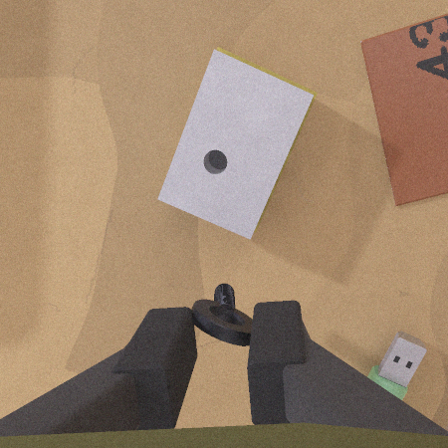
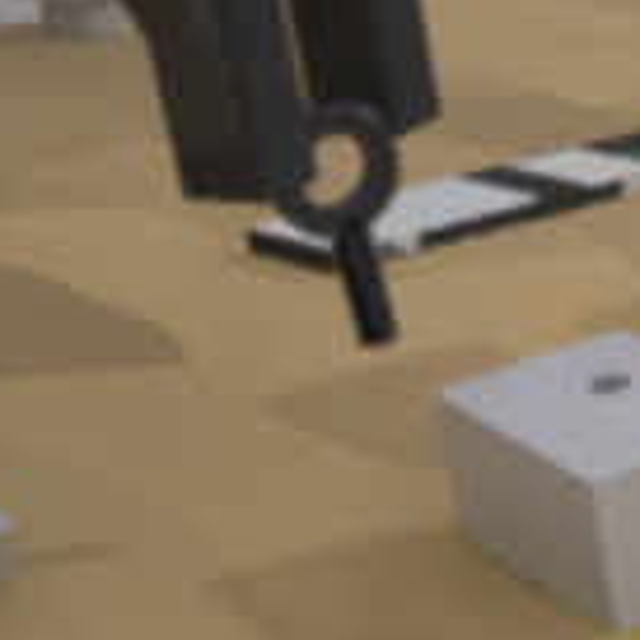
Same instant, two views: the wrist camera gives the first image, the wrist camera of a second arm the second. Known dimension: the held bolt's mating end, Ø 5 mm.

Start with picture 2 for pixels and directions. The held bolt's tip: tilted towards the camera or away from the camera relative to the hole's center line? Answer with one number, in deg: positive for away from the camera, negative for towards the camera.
4

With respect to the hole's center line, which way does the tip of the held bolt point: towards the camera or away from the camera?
Away

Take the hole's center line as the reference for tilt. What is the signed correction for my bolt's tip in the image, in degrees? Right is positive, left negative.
-3°

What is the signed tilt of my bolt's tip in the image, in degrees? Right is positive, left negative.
3°

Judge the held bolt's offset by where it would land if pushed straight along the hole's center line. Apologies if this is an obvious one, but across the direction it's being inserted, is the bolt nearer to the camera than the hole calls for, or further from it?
further

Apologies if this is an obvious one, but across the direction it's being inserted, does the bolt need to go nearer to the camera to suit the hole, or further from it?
nearer
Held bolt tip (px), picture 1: (224,292)
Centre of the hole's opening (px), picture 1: (215,162)
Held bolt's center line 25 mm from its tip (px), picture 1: (224,328)
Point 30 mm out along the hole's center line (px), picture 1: (199,177)
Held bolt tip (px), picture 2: (379,340)
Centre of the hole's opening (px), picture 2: (608,383)
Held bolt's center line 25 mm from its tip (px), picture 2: (323,137)
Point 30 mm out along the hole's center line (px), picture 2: (566,120)
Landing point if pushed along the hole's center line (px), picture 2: (382,358)
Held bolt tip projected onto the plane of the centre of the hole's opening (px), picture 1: (225,289)
